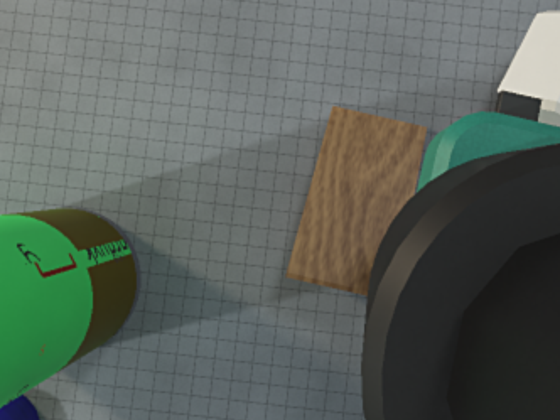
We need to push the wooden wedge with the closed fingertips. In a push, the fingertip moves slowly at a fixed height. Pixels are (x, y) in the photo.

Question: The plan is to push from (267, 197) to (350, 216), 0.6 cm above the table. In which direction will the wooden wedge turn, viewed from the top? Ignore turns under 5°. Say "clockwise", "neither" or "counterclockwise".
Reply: neither
